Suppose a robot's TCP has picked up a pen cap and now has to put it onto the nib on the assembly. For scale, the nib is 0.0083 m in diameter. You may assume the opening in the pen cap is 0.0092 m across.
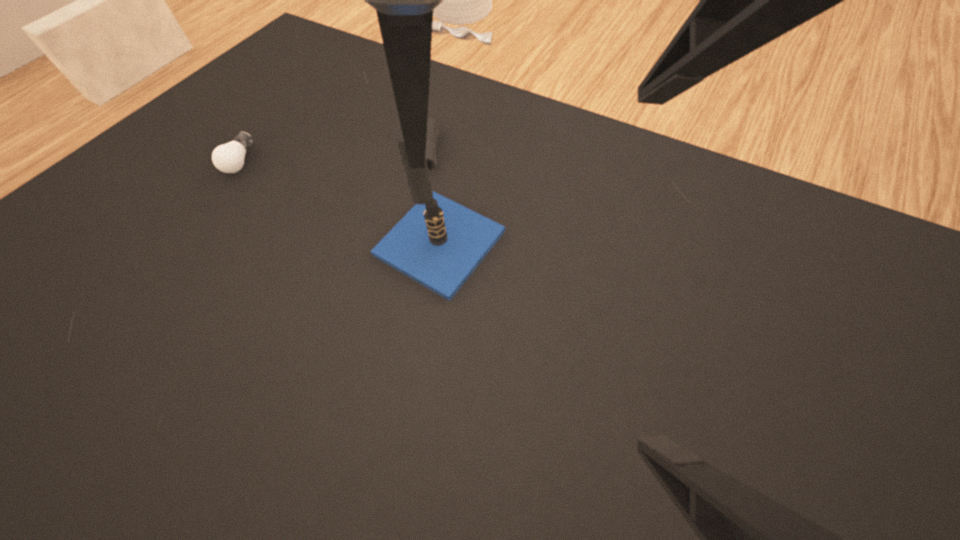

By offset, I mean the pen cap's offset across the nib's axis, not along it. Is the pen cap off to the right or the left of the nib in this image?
The left
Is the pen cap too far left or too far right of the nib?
left
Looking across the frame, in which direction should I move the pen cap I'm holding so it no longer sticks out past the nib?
To the right.
